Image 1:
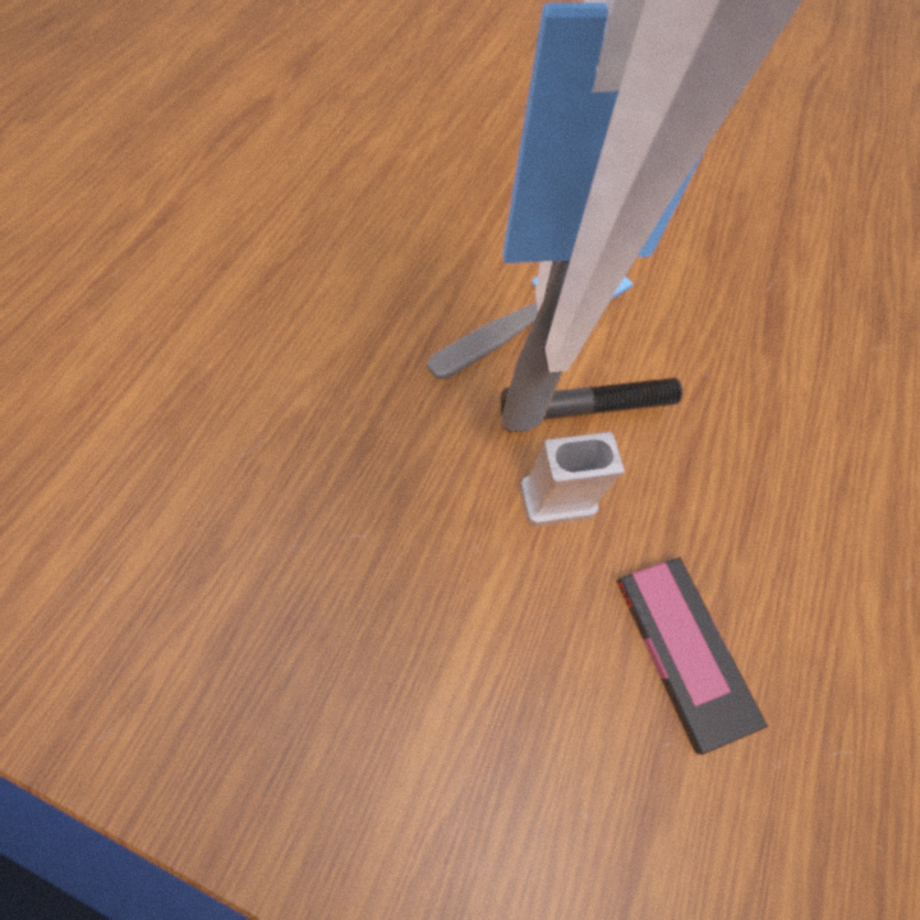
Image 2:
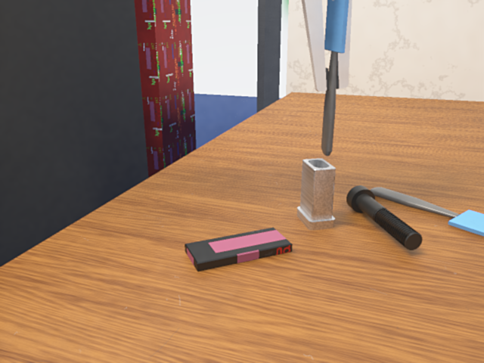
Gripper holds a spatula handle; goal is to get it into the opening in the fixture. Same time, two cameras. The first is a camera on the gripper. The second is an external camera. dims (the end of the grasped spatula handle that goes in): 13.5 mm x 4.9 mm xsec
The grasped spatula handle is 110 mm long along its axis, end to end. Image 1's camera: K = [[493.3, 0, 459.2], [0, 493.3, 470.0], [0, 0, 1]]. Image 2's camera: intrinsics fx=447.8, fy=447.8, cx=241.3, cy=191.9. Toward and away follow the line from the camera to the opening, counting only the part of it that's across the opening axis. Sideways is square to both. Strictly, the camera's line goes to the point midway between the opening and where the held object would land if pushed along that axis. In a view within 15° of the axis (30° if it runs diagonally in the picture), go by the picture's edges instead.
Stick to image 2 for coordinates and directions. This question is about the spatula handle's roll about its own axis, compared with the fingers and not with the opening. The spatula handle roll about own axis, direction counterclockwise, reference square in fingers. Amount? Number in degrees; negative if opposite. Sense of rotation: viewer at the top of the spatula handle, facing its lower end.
-0.2

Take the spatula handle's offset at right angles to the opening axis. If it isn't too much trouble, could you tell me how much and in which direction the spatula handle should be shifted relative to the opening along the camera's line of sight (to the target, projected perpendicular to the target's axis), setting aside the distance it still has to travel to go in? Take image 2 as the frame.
23 mm toward the camera

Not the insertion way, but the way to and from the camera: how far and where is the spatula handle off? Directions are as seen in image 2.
23 mm too far from the camera

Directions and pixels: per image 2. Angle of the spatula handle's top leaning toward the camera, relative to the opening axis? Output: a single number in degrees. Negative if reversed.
+0.8

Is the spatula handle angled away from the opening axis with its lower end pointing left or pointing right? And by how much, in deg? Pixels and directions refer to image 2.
Left, 0.3°

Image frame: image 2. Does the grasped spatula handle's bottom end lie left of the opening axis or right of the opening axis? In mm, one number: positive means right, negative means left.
+5
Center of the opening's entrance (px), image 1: x=584, y=455
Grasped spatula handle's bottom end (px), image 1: x=519, y=426
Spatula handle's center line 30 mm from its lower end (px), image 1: x=537, y=373
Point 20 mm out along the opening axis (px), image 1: x=603, y=425
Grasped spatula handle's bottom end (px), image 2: x=326, y=154
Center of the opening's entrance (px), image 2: x=318, y=163
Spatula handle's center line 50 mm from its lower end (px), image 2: x=331, y=83
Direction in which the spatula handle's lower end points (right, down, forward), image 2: [0.00, 0.93, 0.37]
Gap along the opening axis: 0 mm
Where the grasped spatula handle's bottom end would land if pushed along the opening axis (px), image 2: x=326, y=154
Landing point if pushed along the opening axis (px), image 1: x=519, y=426
